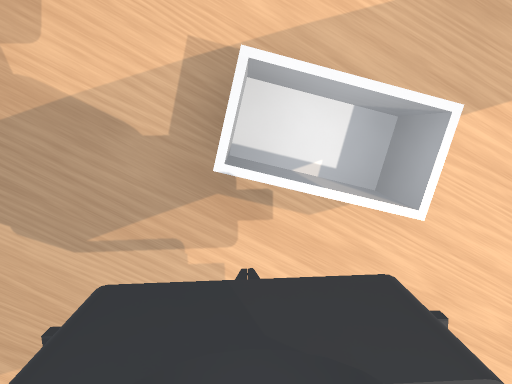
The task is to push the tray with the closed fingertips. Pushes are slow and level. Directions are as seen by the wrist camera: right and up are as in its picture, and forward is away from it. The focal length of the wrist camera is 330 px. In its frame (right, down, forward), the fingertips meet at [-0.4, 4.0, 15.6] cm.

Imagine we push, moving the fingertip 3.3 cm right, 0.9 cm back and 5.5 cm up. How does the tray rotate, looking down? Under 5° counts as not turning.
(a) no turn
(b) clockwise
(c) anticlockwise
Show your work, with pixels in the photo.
The push goes from [247, 277] to [320, 159].
In the photo, it goes mostly up.
The center of mass is at [321, 136]. Projected to the push's height, it's at [333, 137].
The push's line passes through the center of mass.
Pushing up, through the center of mass, slides it with almost no turn.
Answer: a

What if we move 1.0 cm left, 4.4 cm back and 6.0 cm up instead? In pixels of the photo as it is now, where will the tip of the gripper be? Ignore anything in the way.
[215, 134]

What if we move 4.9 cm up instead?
[247, 173]

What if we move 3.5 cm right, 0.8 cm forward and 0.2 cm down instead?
[319, 276]

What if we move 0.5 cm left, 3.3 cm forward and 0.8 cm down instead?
[240, 276]

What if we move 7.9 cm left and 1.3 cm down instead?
[80, 303]

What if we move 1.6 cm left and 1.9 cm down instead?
[213, 318]
